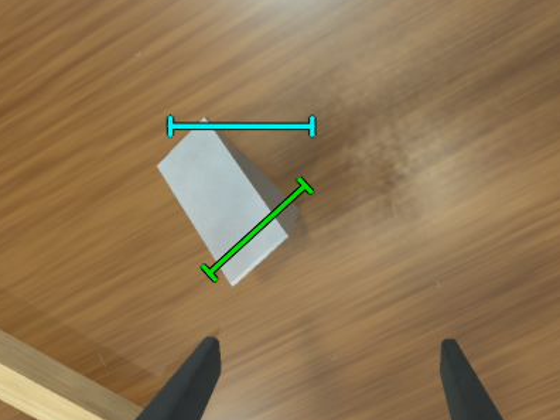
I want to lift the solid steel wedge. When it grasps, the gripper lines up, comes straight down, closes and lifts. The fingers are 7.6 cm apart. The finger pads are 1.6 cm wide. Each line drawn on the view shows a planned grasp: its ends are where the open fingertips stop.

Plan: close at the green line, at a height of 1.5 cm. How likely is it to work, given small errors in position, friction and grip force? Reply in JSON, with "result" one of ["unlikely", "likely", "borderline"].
{"result": "likely"}
